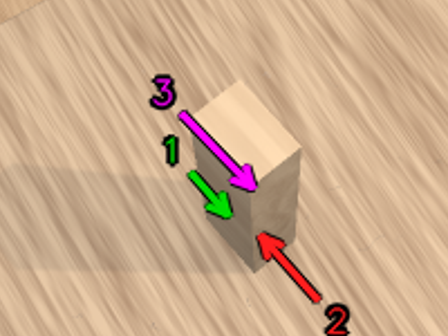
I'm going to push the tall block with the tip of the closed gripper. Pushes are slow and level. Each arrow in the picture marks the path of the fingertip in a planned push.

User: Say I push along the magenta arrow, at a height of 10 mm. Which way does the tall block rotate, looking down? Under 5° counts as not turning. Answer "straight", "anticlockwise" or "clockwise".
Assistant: clockwise
